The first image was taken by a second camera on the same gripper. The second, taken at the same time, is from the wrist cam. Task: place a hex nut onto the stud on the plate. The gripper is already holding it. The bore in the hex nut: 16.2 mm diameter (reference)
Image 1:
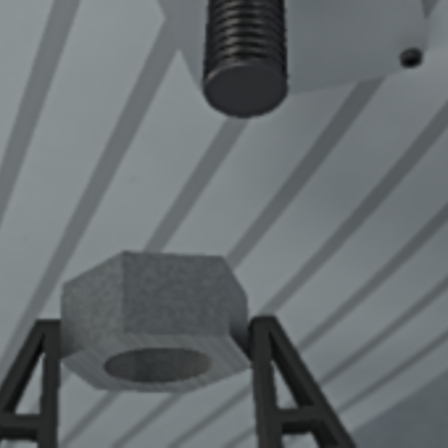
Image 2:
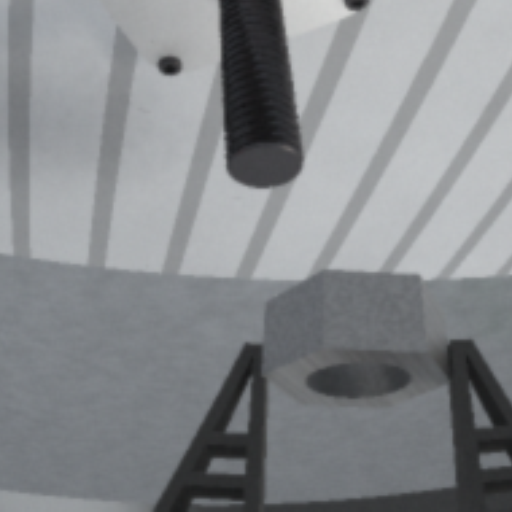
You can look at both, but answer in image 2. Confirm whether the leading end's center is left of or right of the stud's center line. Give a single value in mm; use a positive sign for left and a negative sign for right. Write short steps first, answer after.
Leading end at x=356, y=307, stud at x=265, y=168
Gap along the axis ≈ 36.9 mm
Pushed straight on, it lands at x=326, y=136
Its miss has a component of 64.2 px right
Scale that way ≈ 5.11 px/mm
Offset = 64.2 / 5.11 = 12.6 mm
Answer: -12.6
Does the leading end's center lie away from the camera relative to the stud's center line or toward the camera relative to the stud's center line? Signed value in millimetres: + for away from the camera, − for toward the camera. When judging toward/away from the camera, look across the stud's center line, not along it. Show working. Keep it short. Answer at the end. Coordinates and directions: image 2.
Image 2: leading end at x=356, y=307, stud at x=265, y=168
Image 1: leading end at x=155, y=289, stud at x=244, y=92
Let g be the gap along the axis, d the offset away from image 2's camera, and s the offset to the right in image 2
s ≈ 12.6 mm
In image 2 it looks 25.1 mm out along the axis: 0.82 g + 0.58 d - 0.03 s = 25.1
In image 1 it looks 32.5 mm out along the axis: 0.74 g - 0.67 d - 0.03 s = 32.5
Solving: g = 36.9 mm, d = -8.3 mm
Answer: -8.3
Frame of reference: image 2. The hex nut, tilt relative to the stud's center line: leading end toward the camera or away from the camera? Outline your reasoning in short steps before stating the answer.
If it were straight, the hex nut would be seen about 66° from end-on
It's seen about 63° from end-on
Its rear end leans 66 - 63 = 3° toward the camera, so its leading end points away from the camera
Answer: away
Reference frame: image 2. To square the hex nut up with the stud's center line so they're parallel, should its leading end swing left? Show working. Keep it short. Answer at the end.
Leading end at x=356, y=307
10 mm back along its center line: x=357, y=361
If it were straight, that would be at x=366, y=361
The difference has a component of 8.2 px left
At about 6.45 px/mm, that's 8.2 / 6.45 = 1.3 mm
Its rear end leans asin(1.3 / 10) = 7° that way, so its leading end points right
Answer: yes
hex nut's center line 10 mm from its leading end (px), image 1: x=157, y=345
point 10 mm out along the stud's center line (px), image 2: x=269, y=209
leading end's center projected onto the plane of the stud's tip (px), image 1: x=175, y=118
